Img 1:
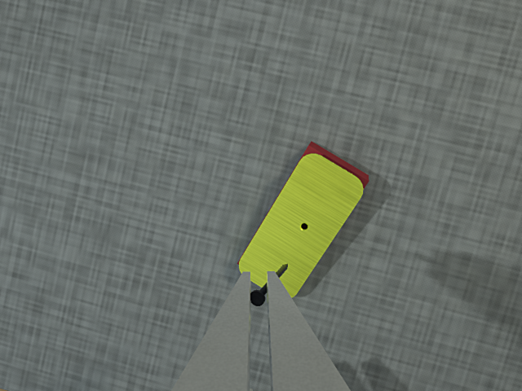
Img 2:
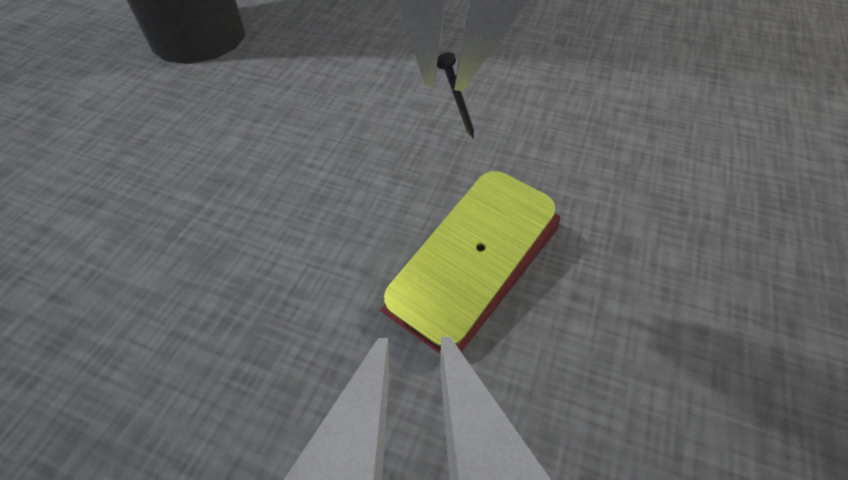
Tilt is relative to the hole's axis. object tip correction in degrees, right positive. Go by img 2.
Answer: -12

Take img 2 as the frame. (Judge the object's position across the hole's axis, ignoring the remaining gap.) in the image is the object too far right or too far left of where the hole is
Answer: too far left

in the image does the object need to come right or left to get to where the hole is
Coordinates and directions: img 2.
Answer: right

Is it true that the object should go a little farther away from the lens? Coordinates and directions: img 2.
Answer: No

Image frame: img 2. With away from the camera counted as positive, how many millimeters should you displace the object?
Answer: -3 mm
